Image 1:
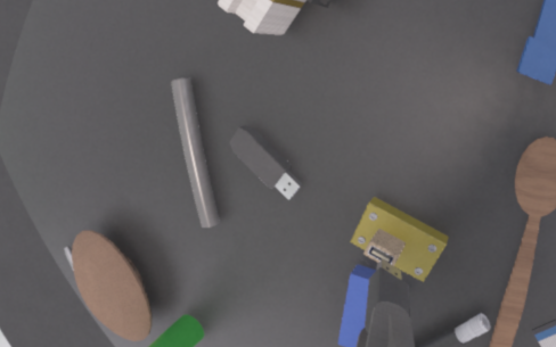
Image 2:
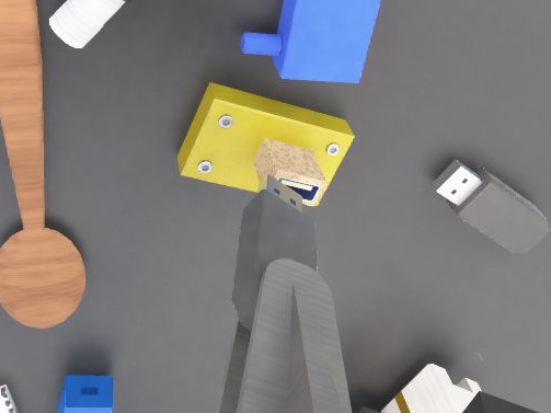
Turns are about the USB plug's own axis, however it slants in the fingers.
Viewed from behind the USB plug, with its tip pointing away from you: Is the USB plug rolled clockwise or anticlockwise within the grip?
clockwise
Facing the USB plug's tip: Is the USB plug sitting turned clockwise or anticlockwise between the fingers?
anticlockwise
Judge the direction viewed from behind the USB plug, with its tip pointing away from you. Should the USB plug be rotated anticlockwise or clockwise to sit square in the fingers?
anticlockwise
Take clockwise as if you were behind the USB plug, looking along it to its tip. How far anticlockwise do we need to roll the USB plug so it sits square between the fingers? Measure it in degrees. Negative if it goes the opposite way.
+13.6
